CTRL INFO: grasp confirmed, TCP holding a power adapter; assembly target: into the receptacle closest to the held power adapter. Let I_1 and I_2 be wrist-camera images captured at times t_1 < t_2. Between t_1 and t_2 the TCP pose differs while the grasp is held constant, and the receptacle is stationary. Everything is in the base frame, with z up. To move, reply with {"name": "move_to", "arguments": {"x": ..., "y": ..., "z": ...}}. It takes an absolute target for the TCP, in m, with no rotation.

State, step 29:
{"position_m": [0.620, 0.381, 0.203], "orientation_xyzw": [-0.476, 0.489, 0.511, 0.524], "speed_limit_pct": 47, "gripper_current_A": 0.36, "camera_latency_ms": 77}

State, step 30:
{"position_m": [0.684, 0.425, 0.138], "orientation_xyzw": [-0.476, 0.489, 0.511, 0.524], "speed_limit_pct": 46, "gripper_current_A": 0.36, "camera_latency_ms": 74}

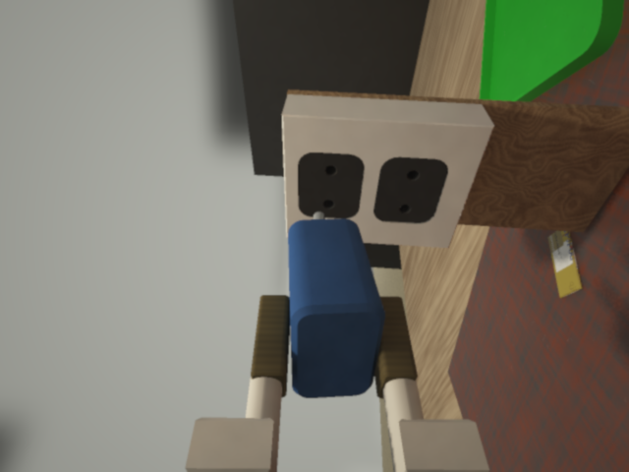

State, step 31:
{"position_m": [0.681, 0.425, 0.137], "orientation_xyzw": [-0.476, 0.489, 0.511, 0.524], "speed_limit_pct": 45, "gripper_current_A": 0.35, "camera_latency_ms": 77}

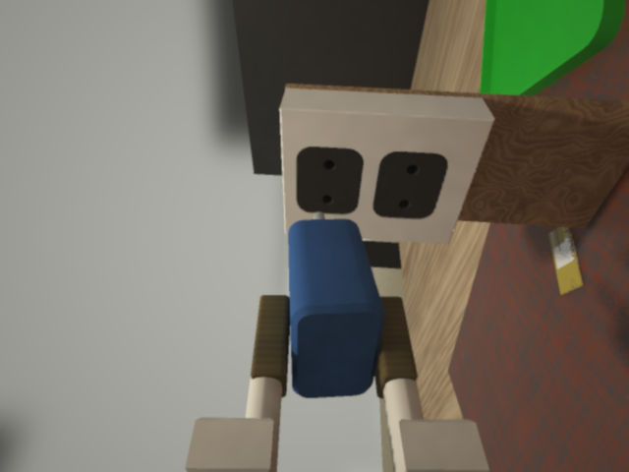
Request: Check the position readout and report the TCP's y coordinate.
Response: 0.425
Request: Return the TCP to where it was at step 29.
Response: {"name": "move_to", "arguments": {"x": 0.620, "y": 0.381, "z": 0.203}}
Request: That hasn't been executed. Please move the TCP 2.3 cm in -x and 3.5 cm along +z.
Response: {"name": "move_to", "arguments": {"x": 0.658, "y": 0.425, "z": 0.172}}
